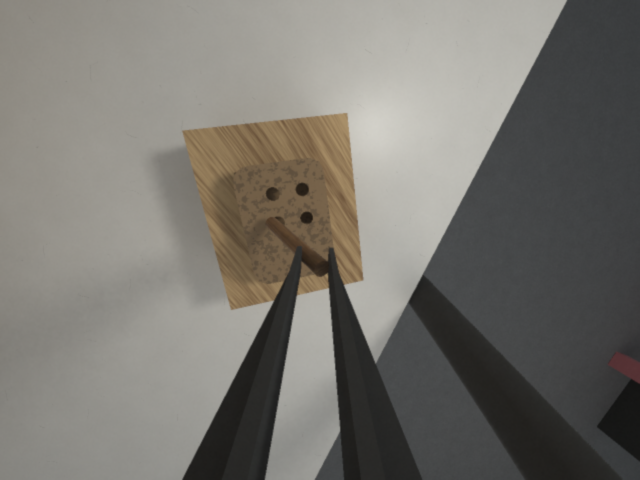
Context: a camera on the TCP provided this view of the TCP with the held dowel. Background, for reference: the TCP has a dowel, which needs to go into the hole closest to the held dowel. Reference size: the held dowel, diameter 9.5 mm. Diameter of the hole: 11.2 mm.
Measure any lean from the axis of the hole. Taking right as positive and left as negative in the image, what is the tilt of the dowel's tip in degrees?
-19°
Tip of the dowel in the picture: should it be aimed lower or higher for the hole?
lower
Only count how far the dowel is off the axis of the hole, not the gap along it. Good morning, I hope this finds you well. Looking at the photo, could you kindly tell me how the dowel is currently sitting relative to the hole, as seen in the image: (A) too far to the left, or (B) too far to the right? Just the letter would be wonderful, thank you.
A
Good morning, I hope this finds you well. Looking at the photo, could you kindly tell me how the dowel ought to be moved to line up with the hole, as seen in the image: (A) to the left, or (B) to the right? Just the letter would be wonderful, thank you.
B
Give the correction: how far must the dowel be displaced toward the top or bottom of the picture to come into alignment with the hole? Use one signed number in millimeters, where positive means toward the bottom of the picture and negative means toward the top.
+2.9 mm
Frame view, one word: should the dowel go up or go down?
down
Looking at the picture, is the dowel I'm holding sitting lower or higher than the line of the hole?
higher
